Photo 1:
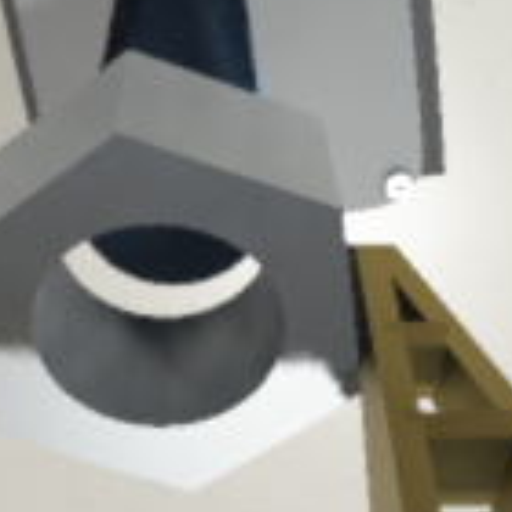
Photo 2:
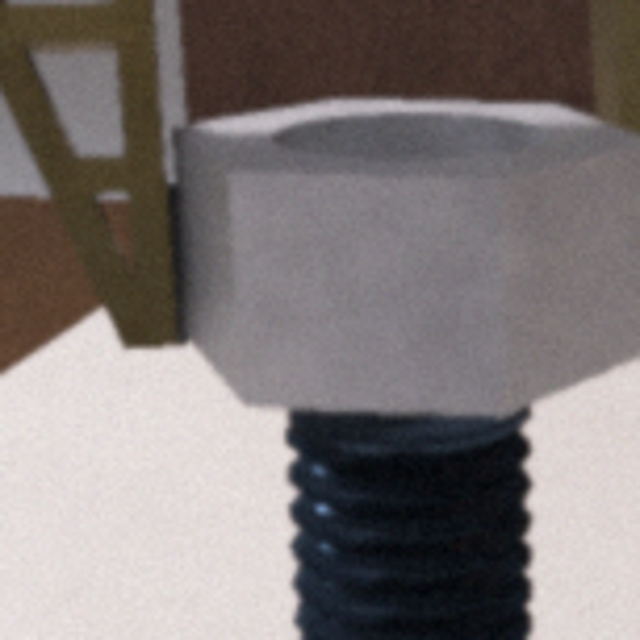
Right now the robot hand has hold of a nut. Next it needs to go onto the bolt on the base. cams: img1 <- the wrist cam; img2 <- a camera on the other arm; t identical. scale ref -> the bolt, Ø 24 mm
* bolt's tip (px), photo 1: (172, 208)
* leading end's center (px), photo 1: (163, 227)
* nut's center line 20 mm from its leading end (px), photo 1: (158, 329)
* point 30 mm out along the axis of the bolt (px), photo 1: (165, 363)
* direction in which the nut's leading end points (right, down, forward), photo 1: [0.04, -0.32, 0.95]
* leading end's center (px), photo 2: (417, 347)
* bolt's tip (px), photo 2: (408, 399)
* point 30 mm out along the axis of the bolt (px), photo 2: (399, 87)
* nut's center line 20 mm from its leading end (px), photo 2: (411, 138)
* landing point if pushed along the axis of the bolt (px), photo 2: (419, 401)
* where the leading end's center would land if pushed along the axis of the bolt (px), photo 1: (165, 203)
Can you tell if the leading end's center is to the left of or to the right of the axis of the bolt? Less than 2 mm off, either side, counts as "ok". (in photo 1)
ok
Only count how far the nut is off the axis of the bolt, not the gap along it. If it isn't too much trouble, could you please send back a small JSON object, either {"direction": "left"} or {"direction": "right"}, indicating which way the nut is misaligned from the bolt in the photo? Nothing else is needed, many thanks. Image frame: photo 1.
{"direction": "left"}
